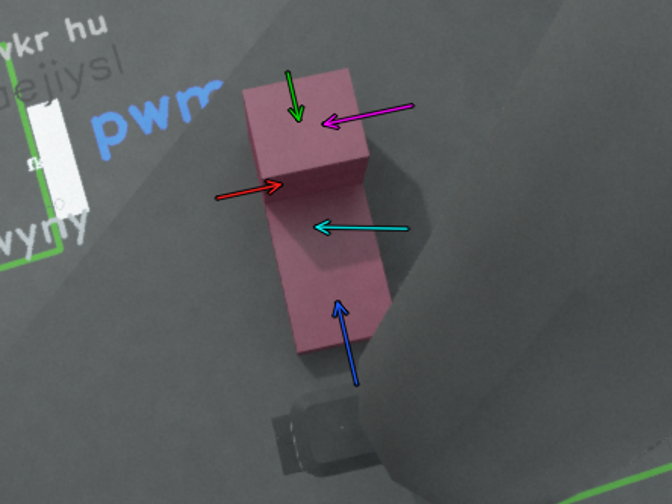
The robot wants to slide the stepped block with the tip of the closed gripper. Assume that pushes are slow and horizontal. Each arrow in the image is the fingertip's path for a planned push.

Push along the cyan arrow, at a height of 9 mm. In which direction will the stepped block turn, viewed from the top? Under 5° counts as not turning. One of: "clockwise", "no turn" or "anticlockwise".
clockwise
